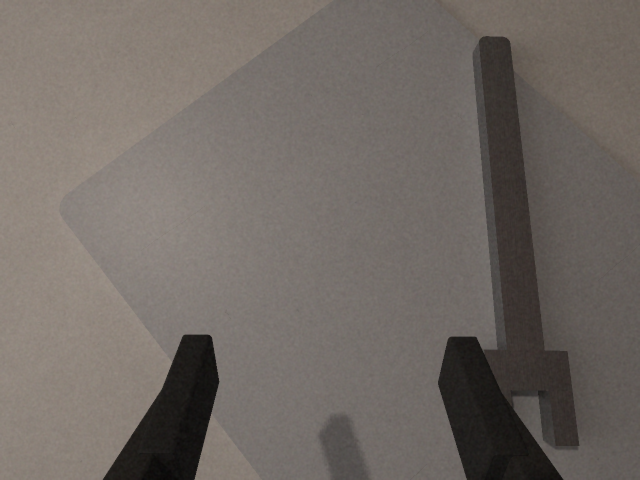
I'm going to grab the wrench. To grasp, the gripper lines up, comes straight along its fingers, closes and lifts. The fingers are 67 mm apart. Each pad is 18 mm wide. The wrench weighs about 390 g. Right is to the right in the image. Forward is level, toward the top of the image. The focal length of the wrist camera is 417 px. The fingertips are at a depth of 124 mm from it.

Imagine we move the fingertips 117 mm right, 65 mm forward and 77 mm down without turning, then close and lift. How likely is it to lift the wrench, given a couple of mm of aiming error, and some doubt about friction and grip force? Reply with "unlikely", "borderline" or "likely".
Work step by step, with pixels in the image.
Open fingertips: [485, 222] and [615, 224]
Their height above the table: 13 mm
Way in: clear.
The fingers overlap it by 5 mm from their tips.
Width at the pads: 18 mm
Once gripped, the pads press on it head-on.
Weight: about 390 g
Center of mass: [509, 237]
The pads can hold that.
Answer: likely
